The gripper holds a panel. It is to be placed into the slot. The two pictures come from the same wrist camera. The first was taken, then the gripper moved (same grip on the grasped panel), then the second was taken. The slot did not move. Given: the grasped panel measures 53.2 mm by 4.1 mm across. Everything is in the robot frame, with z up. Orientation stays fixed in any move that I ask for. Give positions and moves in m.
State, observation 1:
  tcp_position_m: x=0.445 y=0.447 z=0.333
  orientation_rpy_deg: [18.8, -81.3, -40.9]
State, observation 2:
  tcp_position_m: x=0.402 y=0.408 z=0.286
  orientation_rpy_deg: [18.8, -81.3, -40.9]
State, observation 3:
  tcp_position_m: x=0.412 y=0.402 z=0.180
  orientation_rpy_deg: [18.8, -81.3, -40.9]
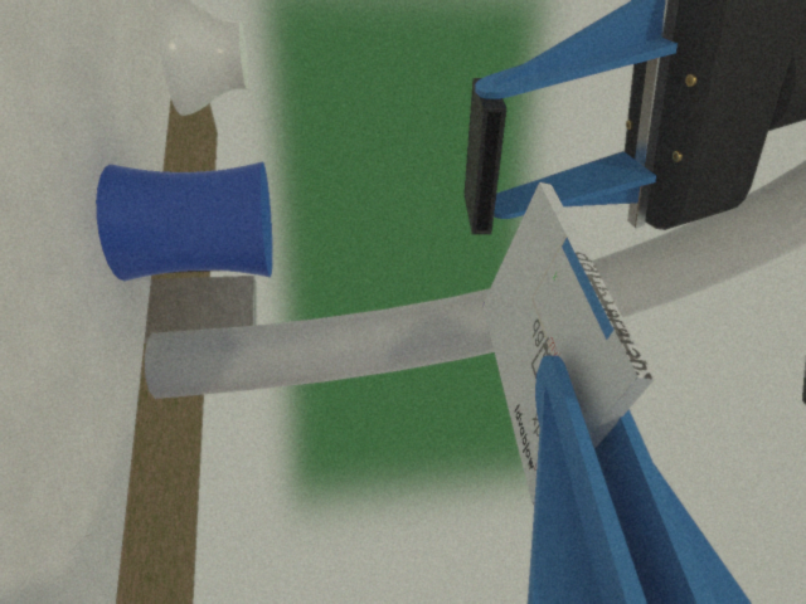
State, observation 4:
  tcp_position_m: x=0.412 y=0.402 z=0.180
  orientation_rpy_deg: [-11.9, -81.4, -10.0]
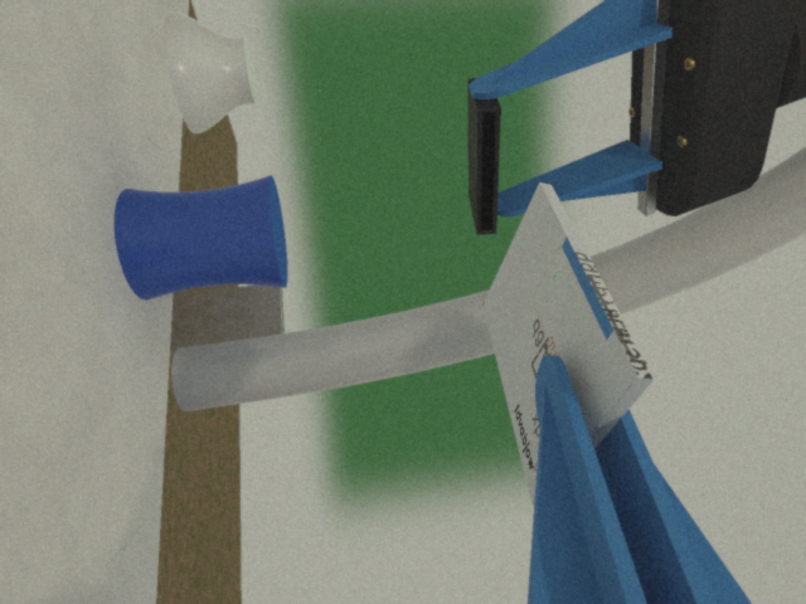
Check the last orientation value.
[-11.9, -81.4, -10.0]
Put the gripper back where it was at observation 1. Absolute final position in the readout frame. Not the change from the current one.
x=0.445 y=0.447 z=0.333
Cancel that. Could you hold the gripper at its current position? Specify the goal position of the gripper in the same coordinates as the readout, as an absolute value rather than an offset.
x=0.412 y=0.402 z=0.180
